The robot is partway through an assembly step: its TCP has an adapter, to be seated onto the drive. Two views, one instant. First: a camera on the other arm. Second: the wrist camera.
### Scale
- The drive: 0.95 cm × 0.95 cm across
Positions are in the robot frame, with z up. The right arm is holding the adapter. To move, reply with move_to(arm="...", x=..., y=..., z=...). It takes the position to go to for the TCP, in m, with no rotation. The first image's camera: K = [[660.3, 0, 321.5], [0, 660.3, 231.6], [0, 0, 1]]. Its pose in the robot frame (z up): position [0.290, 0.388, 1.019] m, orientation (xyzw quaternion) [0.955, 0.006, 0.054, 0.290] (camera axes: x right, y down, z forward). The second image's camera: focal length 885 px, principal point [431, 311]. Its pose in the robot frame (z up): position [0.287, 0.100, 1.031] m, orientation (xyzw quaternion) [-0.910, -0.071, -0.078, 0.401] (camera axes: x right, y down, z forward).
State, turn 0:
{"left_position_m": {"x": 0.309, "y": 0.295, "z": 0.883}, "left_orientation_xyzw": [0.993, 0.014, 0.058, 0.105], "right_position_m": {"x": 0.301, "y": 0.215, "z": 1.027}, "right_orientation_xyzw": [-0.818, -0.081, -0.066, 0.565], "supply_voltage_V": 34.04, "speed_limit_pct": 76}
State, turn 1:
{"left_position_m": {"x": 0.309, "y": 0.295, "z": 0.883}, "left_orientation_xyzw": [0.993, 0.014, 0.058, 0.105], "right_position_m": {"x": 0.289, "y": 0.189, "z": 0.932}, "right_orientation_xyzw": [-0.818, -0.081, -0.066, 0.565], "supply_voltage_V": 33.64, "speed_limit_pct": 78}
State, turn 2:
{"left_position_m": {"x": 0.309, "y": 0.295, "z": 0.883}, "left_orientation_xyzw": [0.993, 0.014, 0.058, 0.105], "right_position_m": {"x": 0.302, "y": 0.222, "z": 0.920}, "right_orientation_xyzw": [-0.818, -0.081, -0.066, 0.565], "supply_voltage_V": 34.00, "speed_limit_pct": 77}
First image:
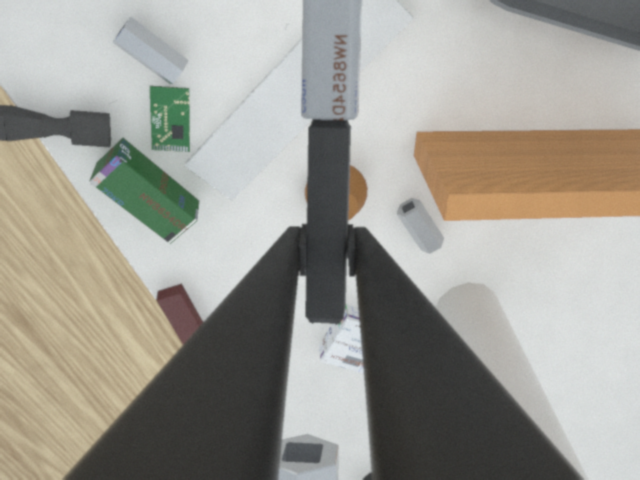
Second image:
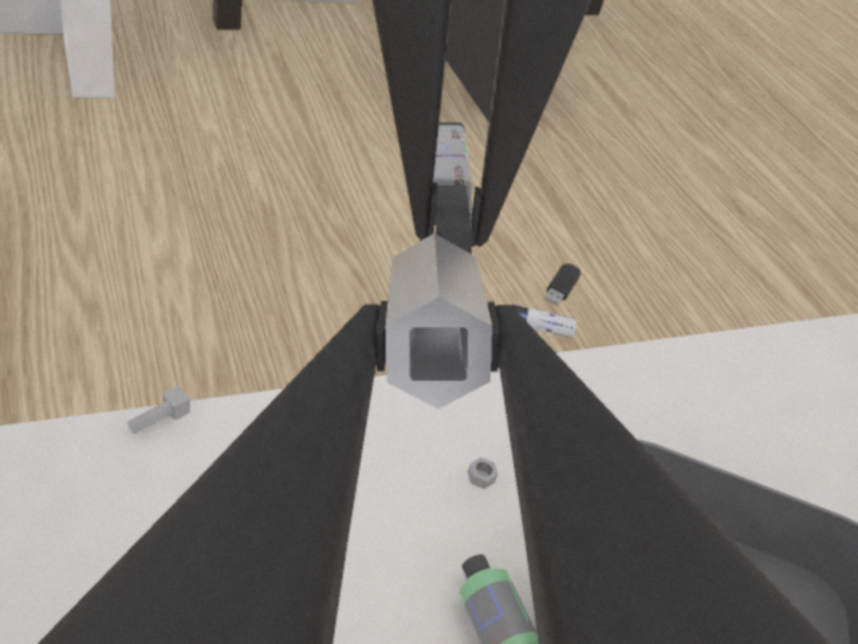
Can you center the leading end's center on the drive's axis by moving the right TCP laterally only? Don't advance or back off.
move_to(arm="right", x=0.307, y=0.221, z=0.917)
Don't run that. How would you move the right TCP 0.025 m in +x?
move_to(arm="right", x=0.327, y=0.222, z=0.920)
